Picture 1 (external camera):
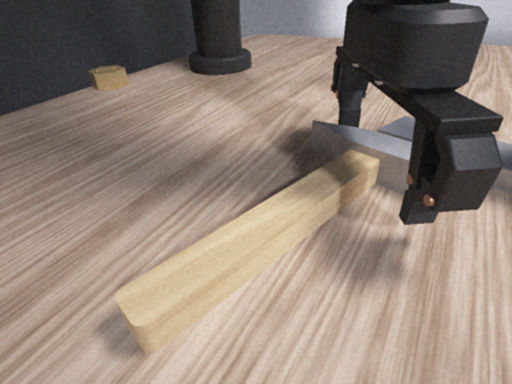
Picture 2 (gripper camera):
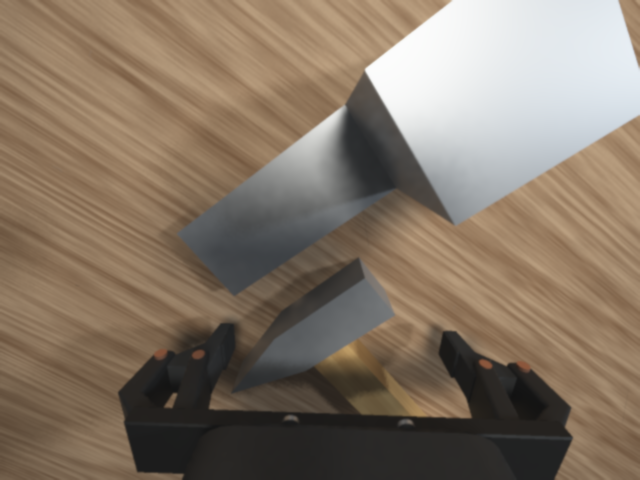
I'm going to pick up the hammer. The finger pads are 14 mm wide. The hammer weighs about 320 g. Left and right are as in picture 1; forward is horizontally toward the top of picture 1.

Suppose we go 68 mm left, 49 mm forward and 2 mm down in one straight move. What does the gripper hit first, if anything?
The hammer
